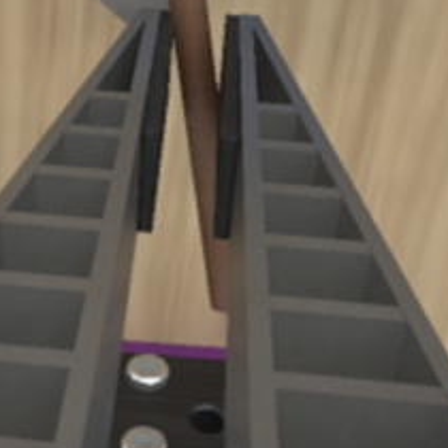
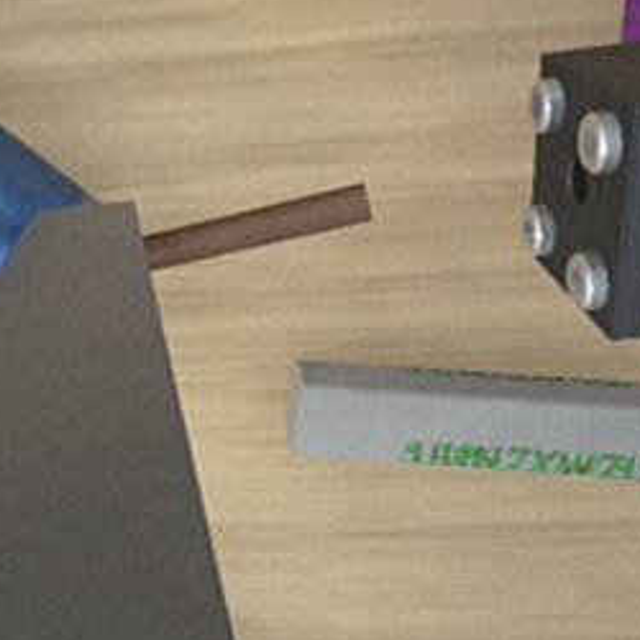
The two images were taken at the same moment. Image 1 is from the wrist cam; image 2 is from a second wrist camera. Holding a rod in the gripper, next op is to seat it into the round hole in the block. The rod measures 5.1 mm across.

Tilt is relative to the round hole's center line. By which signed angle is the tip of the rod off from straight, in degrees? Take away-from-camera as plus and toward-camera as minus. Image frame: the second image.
-11°
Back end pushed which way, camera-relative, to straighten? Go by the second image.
Toward the camera.
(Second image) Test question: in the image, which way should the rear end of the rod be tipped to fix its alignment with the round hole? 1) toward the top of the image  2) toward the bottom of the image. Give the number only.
1
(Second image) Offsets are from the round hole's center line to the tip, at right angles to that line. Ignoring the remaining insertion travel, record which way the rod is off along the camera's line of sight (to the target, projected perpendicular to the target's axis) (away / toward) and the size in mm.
Toward, 1.8 mm
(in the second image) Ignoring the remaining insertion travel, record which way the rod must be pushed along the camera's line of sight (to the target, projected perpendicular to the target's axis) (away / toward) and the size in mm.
Away, 1.8 mm
